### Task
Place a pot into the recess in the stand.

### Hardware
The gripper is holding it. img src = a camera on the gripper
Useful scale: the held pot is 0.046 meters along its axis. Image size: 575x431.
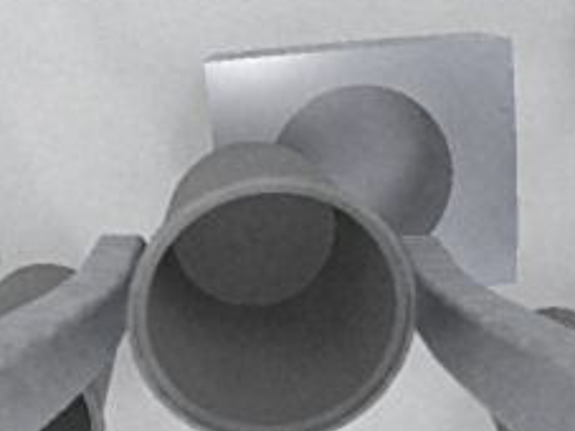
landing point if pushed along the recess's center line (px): (253, 226)
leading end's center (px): (253, 227)
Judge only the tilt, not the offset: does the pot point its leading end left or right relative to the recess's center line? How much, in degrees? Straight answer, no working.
left, 3°
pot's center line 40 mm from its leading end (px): (270, 304)
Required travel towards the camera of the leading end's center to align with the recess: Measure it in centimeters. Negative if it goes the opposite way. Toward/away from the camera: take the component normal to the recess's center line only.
0.24
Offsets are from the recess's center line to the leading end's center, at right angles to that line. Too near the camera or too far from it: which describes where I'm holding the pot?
Too far from it.
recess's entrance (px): (361, 178)
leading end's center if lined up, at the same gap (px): (362, 180)
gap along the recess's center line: 0.10 cm
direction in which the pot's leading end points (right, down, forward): [0.02, -0.25, 0.97]
